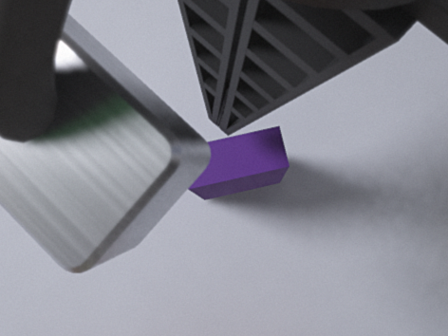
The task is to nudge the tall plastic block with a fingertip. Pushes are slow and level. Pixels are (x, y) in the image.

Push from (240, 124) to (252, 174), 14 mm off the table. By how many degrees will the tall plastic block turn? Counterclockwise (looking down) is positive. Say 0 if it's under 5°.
-42
